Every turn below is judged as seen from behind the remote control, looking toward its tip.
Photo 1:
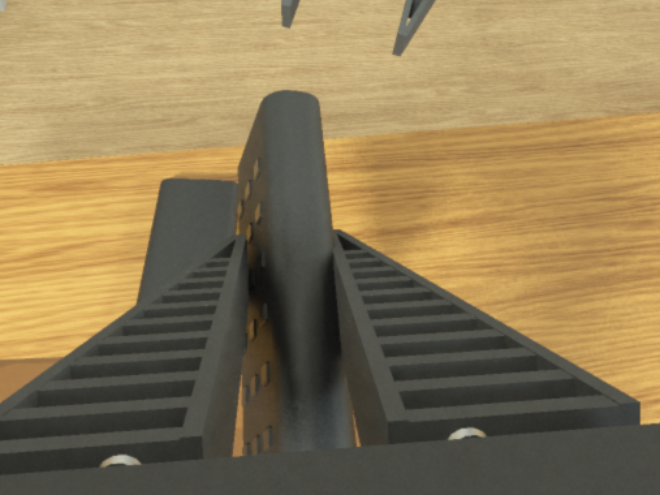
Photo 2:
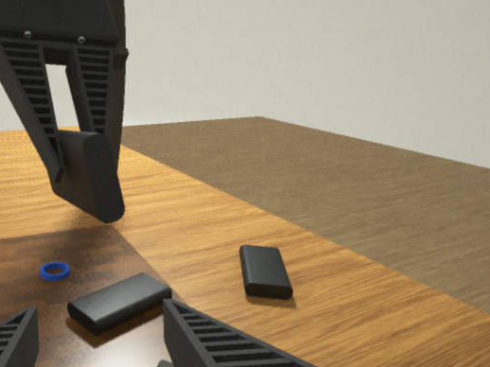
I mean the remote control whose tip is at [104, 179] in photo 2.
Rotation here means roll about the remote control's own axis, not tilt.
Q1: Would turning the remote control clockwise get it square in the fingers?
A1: No
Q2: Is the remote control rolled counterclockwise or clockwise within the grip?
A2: Clockwise
